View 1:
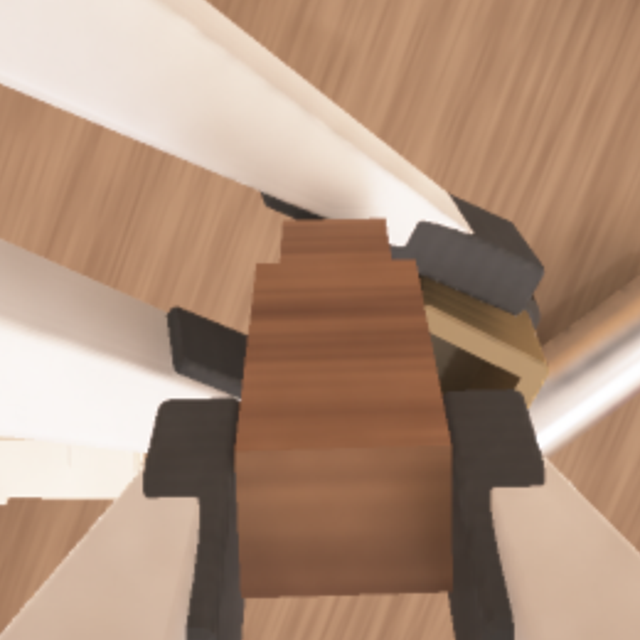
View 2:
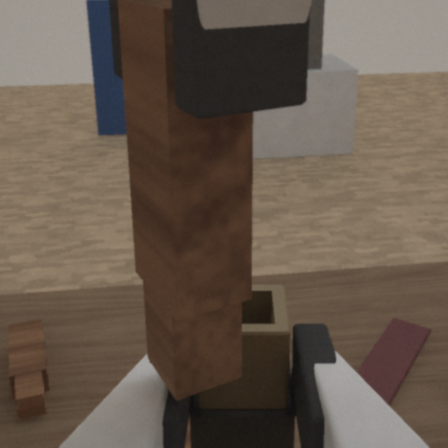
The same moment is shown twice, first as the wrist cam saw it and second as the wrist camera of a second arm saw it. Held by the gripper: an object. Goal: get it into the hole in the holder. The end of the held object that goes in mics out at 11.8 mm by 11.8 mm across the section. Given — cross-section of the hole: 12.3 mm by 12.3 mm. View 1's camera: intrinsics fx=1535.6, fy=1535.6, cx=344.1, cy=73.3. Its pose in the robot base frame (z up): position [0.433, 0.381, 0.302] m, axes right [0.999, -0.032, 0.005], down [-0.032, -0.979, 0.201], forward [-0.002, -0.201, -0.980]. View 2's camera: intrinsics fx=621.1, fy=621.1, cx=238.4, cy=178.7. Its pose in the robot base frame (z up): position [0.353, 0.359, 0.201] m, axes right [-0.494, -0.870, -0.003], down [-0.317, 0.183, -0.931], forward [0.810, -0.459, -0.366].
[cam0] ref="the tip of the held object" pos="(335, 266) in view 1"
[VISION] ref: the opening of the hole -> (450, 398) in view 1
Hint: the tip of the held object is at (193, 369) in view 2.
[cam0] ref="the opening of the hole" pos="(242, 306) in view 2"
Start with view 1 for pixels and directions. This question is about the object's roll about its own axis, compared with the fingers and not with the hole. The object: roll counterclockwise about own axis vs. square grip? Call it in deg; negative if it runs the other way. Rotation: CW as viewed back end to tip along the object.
0

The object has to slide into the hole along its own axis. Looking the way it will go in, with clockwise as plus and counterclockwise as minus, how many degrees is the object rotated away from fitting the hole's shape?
-29°

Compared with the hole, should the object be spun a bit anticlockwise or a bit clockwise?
clockwise

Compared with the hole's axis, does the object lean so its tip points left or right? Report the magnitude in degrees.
0 deg

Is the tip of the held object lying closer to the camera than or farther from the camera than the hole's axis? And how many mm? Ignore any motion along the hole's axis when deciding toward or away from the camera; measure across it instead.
Closer, 18.1 mm

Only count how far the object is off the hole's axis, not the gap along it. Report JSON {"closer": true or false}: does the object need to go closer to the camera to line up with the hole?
{"closer": false}

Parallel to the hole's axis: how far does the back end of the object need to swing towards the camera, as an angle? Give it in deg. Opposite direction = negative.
0
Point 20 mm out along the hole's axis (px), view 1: (467, 477)
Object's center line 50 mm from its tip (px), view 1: (342, 466)
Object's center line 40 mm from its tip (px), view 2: (186, 141)
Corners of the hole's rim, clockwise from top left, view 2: (212, 290), (271, 290), (275, 324), (210, 324)
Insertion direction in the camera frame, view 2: [0.00, 0.94, 0.35]
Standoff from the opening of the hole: 0.2 mm
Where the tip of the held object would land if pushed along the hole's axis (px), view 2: (193, 370)
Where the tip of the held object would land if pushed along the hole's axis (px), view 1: (335, 266)
